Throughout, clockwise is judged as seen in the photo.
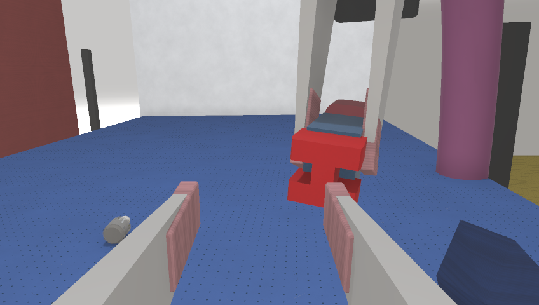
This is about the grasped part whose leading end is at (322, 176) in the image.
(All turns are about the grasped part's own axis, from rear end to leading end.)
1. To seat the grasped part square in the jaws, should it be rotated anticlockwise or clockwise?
anticlockwise
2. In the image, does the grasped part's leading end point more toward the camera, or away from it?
toward
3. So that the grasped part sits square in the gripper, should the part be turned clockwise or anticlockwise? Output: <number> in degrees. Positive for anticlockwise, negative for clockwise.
+6
